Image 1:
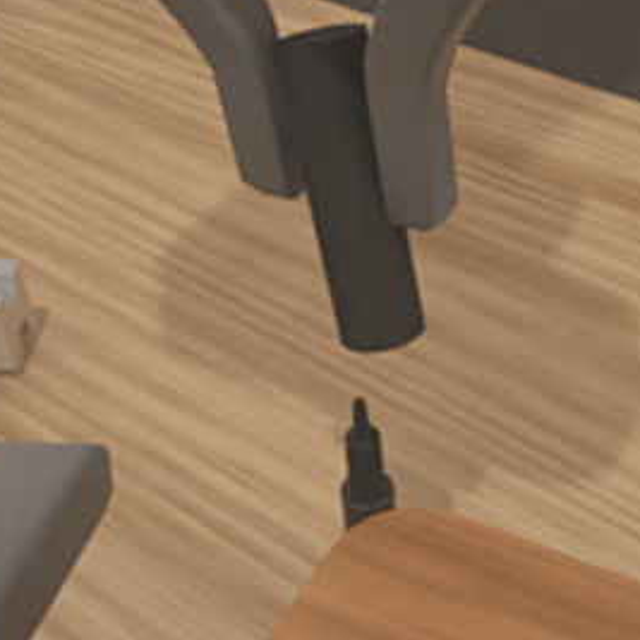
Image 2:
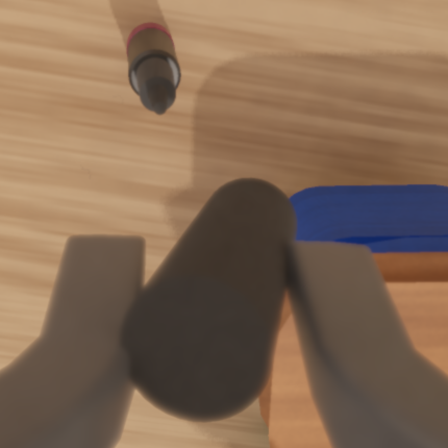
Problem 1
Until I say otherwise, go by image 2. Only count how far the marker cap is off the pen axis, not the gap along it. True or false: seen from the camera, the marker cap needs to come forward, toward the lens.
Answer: True
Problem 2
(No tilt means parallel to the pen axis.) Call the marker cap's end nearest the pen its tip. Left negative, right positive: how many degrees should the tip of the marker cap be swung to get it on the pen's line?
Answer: -12°
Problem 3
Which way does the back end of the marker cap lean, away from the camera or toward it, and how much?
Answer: Toward the camera, 14 degrees.
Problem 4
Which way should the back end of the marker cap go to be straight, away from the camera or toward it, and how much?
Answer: Away from the camera, 14 degrees.
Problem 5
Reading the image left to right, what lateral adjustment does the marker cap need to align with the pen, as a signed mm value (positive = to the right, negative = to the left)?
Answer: -7.5 mm
